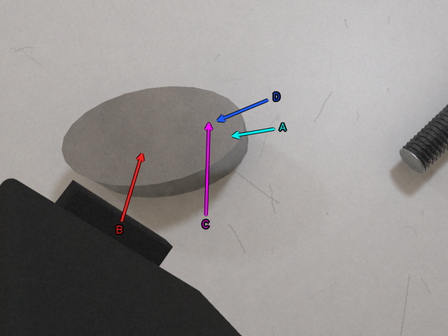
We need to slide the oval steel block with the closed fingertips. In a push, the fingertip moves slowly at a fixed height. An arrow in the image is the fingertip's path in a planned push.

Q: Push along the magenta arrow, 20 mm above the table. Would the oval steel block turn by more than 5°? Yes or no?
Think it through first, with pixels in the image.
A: The push goes from (206, 214) to (208, 123).
In the image, it goes mostly up.
The center of mass is at (162, 144).
The push's line passes right of the center of mass.
Pushing up, right of the center of mass, turns it counterclockwise.
Answer: Yes
